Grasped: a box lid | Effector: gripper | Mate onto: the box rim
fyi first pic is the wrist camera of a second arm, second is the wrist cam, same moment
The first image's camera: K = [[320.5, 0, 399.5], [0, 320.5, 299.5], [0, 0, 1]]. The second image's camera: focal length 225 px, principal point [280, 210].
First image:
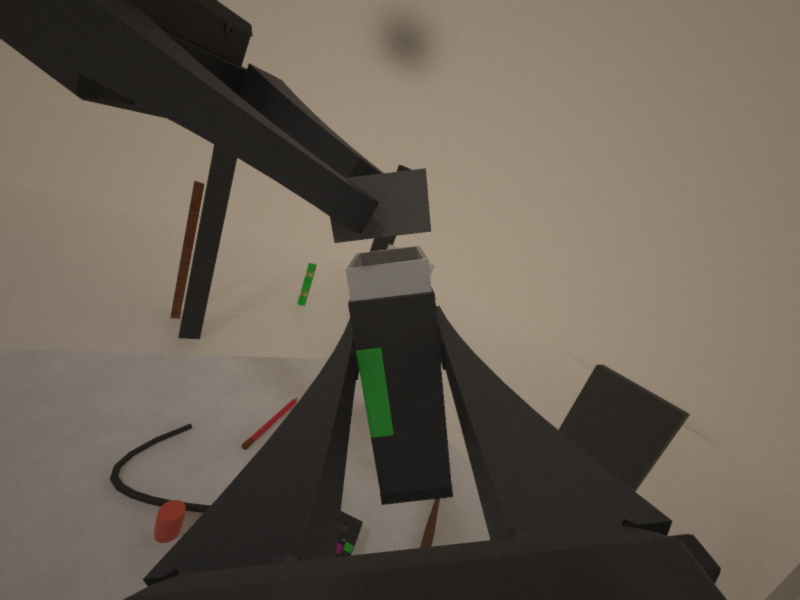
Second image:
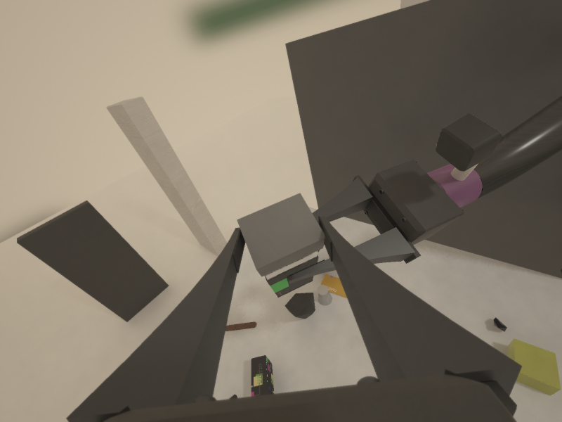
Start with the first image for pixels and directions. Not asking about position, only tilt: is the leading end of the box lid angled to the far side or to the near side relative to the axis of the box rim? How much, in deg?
0°

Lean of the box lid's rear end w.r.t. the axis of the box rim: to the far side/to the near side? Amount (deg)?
0°

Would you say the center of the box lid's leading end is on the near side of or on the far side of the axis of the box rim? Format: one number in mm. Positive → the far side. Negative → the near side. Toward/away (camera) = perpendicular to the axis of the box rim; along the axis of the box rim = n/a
0

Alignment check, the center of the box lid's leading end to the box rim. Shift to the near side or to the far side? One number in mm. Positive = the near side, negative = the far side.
0

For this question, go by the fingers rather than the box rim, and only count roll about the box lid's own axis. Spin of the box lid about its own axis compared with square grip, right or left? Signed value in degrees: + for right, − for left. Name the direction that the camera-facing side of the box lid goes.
18

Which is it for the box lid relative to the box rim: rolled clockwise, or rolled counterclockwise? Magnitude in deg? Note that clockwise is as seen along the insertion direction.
0°

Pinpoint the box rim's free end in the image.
[387, 255]

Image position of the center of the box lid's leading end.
[384, 232]

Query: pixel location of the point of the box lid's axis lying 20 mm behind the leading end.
[378, 185]

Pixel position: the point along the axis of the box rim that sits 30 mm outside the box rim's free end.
[378, 187]

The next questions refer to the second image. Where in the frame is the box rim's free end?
[283, 244]

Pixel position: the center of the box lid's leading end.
[282, 240]

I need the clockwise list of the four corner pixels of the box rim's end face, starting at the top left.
[249, 238], [298, 216], [318, 251], [265, 276]

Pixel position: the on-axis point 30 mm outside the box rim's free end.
[280, 229]

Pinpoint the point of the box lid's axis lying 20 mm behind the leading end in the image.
[280, 229]

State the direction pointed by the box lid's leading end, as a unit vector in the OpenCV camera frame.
[0.07, 0.46, 0.88]

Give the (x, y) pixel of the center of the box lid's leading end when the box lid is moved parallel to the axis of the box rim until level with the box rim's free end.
[283, 244]

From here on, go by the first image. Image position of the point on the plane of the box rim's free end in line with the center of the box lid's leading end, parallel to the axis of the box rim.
[387, 255]
